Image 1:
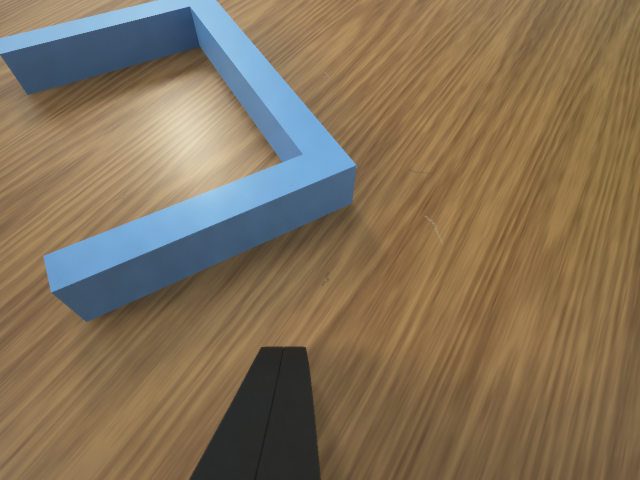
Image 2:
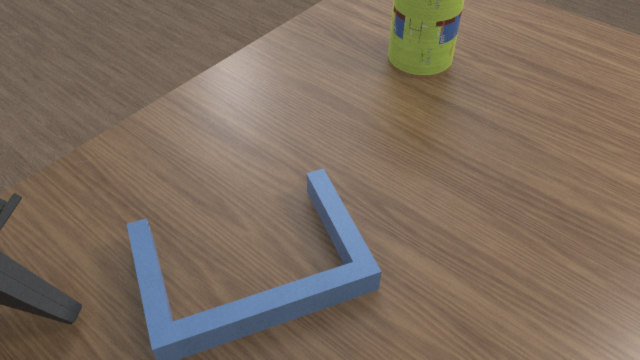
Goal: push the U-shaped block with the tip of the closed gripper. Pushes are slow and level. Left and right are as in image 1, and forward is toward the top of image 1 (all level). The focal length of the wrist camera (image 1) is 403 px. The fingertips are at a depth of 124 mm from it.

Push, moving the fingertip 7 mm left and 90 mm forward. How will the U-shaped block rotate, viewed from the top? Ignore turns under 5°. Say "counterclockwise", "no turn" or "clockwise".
counterclockwise
